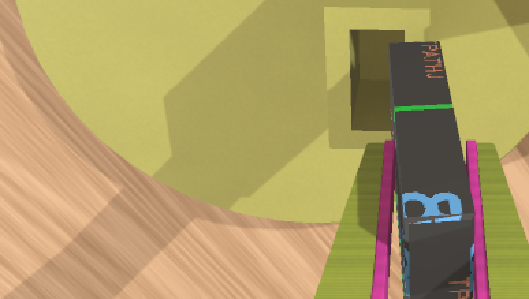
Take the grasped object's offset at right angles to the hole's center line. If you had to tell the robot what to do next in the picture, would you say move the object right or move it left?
I'd say move it left.

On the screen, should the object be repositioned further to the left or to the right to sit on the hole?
It should be repositioned further to the left.

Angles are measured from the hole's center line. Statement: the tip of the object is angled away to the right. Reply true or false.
false

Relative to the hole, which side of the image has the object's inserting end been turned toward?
Left

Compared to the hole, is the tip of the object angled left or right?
Left.
